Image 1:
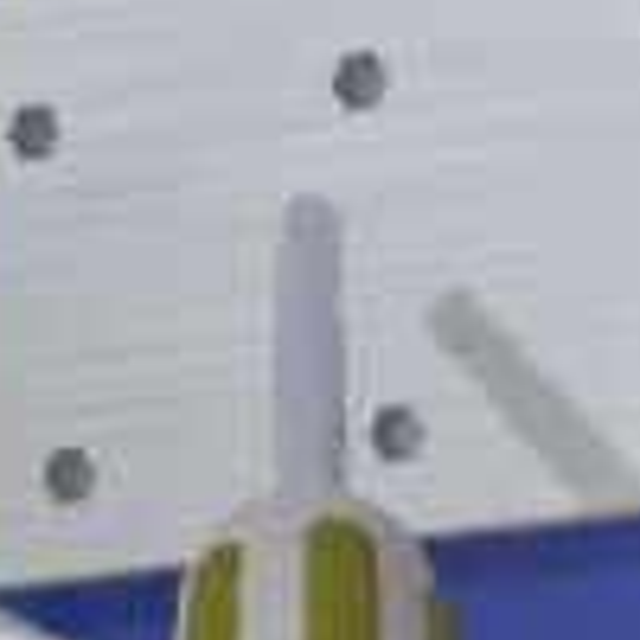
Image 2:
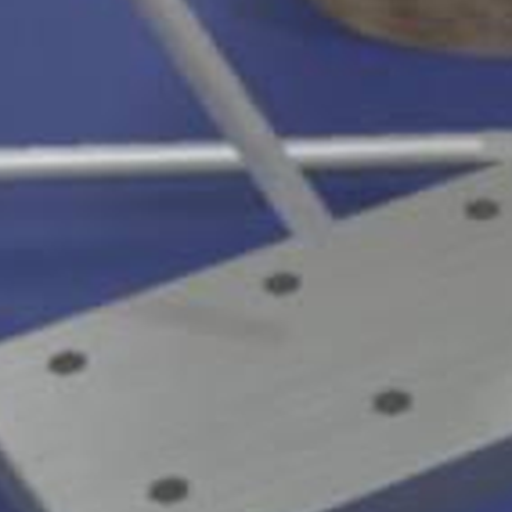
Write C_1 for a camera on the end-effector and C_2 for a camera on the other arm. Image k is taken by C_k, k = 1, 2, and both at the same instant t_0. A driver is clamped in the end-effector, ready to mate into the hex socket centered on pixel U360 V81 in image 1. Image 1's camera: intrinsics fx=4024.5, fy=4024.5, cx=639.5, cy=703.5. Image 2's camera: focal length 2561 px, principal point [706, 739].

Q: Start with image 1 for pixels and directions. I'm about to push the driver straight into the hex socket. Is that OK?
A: Not yet. Swing the driver's back end 13.3 deg up in the image and 26.7 deg farther from the camera, pivoting on its tip. Move the driver 1.13 cm up in the image and 0.52 cm farther from the camera. Then push it straight in.
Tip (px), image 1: [309, 220]
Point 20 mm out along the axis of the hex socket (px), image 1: [261, 49]
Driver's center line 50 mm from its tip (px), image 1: [309, 423]
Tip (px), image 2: [324, 243]
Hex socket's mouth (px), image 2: [391, 402]
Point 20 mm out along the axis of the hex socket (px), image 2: [375, 260]
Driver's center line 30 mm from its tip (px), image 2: [172, 21]
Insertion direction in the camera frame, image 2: [0.00, 0.70, 0.72]
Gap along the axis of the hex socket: 1.53 cm
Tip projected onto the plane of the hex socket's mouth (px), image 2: [337, 349]
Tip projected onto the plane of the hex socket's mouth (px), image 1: [382, 236]
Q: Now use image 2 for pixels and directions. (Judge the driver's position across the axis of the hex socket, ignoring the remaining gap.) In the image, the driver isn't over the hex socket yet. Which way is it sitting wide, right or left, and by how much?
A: Left, 5.6 mm
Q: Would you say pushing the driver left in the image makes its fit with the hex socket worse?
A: Yes
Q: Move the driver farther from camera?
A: No
